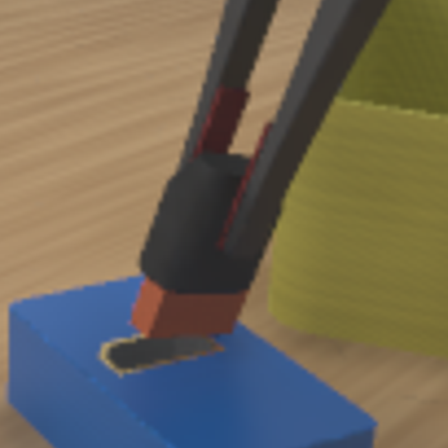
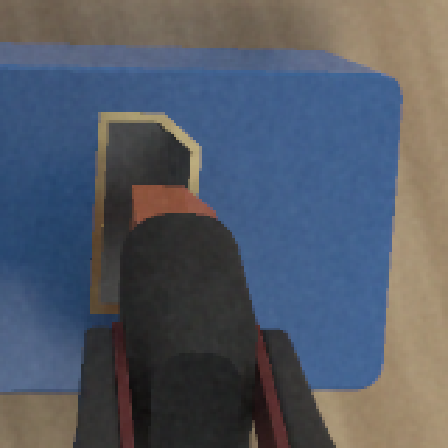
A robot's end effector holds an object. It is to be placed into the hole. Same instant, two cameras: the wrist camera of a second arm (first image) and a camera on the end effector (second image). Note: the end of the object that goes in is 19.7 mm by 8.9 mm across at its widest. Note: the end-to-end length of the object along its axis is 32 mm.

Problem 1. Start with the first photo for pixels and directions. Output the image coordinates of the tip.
(176, 323)
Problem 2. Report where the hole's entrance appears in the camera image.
(156, 348)
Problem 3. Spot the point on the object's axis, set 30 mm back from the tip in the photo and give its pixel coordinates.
(233, 175)
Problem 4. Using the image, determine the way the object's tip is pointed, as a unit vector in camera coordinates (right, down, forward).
[-0.29, 0.78, 0.56]
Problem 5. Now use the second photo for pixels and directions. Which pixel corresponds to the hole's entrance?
(145, 213)
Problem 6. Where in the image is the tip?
(170, 269)
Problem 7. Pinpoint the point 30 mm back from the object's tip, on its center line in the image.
(192, 413)
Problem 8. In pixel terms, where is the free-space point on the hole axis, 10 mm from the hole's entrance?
(168, 235)
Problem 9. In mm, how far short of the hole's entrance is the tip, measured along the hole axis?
2.8 mm
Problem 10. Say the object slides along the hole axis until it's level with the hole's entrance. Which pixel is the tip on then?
(164, 262)
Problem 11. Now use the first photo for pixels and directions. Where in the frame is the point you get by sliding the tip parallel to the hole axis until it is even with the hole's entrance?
(174, 337)
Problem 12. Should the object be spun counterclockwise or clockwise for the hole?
Clockwise
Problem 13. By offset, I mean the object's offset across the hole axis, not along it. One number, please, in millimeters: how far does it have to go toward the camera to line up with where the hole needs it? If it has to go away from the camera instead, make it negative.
+5.1 mm
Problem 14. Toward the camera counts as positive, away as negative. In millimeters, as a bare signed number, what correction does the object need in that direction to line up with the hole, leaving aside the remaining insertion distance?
5.1
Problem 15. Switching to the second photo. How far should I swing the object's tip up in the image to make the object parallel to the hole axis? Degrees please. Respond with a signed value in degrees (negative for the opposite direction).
-11
